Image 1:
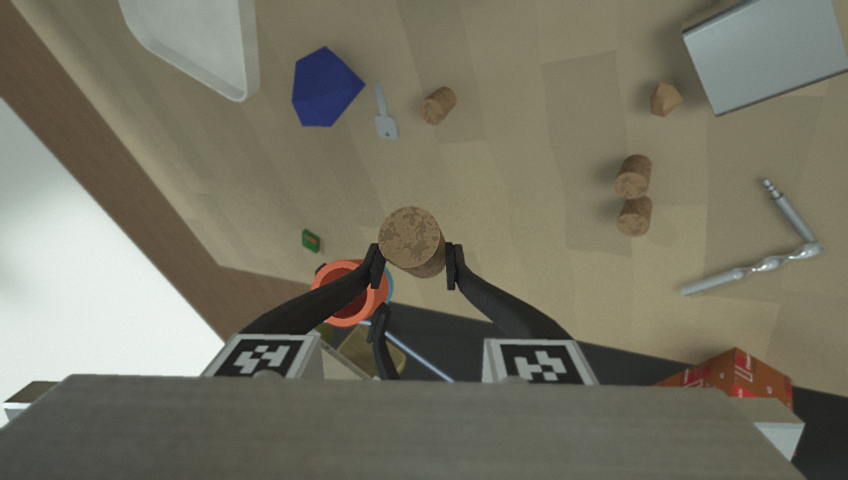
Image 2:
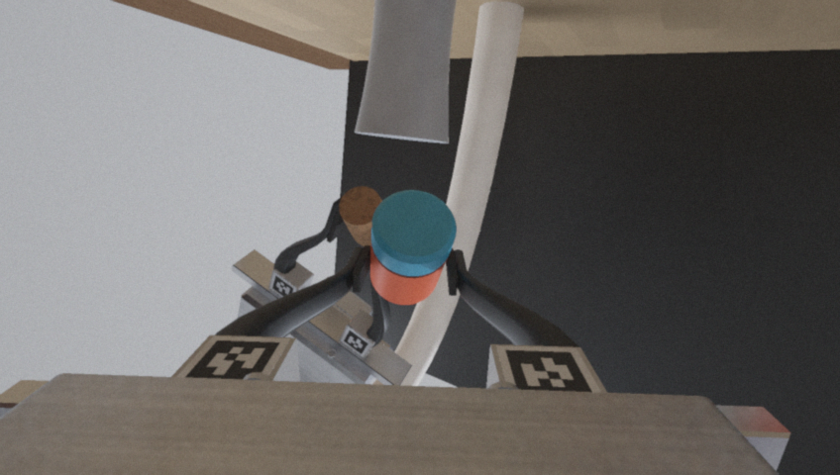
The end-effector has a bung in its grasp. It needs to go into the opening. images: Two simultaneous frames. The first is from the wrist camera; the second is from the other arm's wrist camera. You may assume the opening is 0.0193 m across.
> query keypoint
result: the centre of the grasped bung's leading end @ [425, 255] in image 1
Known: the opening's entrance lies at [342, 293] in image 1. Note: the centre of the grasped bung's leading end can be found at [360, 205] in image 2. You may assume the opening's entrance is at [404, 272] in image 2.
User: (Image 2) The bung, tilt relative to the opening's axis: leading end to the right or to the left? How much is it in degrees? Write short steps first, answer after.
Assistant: Leading end at [360, 205]
20 mm back along its center line: [370, 223]
If it were straight, that would be at [360, 229]
The difference has a component of 9.6 px to the right
At about 2.25 px/mm, that's 9.6 / 2.25 = 4.3 mm
Its back end leans asin(4.3 / 20) = 12° that way, so its leading end points to the left
Answer: 12° left

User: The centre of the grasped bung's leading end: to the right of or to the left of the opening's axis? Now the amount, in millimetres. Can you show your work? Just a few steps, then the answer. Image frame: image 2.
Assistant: Leading end at [360, 205], opening at [404, 272]
Gap along the axis ≈ 2.4 mm
Pushed straight in, it lands at [359, 202]
Its miss has a component of 49.7 px to the left
Scale that way ≈ 2.61 px/mm
Offset = 49.7 / 2.61 = 19.0 mm
Answer: 19.0 mm left

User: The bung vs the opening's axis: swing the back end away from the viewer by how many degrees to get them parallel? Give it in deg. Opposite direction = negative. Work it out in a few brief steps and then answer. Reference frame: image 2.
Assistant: Leading end at [360, 205]
20 mm back along its center line: [370, 223]
If it were straight, that would be at [360, 229]
The difference has a component of 5.8 px away from the viewer
At about 1.95 px/mm, that's 5.8 / 1.95 = 3.0 mm
Its back end leans asin(3.0 / 20) = 9° that way, so its leading end points toward the viewer
Answer: -9

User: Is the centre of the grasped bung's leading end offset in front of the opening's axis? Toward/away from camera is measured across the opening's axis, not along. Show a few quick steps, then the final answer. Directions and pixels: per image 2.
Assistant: Image 2: leading end at [360, 205], opening at [404, 272]
Image 1: leading end at [425, 255], opening at [342, 293]
Let g be the gap along the axis, d the offset away from image 2's camera, and s the offset to the right in image 2
s ≈ -19.0 mm
In image 2 it looks -22.8 mm out along the axis: 0.4 g - 0.9 d - 0.14 s = -22.8
In image 1 it looks -4.6 mm across the axis (down is positive): -0.65 d - 0.76 s = -4.6
Solving: g = 2.3 mm, d = 29.3 mm
Answer: No
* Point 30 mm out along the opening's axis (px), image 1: [311, 302]
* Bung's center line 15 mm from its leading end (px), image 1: [415, 244]
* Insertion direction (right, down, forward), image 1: [0.14, 0.03, 0.99]
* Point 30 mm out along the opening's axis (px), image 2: [398, 300]
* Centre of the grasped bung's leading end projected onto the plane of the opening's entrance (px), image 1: [426, 255]
